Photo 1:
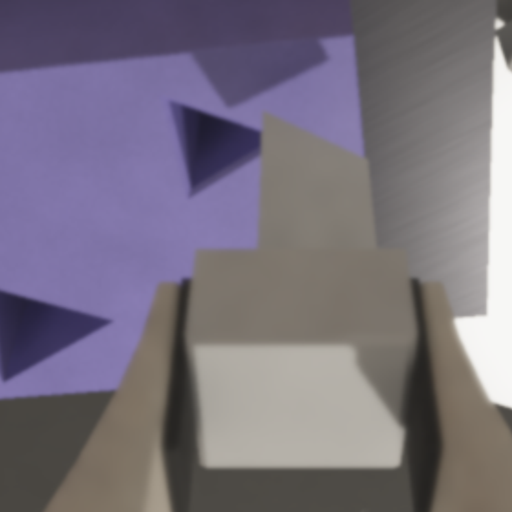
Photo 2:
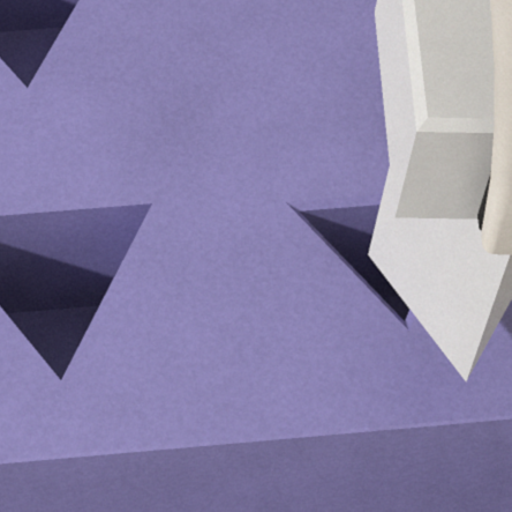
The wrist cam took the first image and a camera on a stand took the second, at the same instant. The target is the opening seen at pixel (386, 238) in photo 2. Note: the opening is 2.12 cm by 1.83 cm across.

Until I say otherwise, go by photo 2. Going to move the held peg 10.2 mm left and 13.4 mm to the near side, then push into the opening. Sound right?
No. That move goes the wrong way. Turn the held peg 7° counterclockwise, as seen from its rear end. Shift the held peg 10.2 mm left and 13.4 mm to the far side. Then slide it straight in.
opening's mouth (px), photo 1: (212, 146)
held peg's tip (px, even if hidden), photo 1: (298, 156)
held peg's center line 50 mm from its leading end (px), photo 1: (300, 391)
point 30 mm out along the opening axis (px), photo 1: (199, 259)
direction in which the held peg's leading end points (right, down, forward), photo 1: [0.00, -0.65, 0.76]
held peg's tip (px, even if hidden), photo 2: (454, 300)
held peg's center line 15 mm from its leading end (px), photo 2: (476, 231)
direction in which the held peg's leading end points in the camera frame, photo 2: [0.00, 0.59, 0.81]
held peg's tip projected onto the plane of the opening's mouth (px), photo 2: (441, 343)
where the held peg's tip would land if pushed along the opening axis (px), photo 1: (298, 121)
